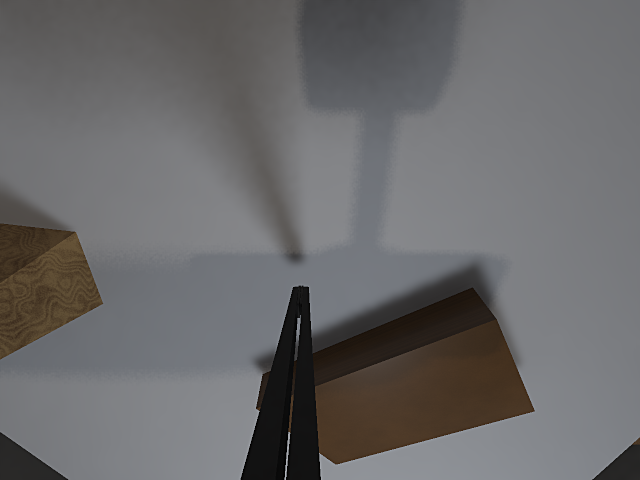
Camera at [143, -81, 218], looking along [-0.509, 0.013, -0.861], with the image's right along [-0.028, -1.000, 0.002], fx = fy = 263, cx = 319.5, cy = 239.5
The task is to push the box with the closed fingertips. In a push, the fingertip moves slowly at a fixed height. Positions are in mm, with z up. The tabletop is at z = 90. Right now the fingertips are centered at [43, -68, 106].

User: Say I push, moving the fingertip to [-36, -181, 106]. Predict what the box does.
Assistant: It slides, and turns clockwise by about 35° (seen from above).

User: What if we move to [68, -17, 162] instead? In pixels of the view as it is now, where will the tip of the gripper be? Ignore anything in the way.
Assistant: [134, 352]

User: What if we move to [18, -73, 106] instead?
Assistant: [312, 322]

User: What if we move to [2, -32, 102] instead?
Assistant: [252, 336]

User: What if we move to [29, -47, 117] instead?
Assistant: [263, 325]
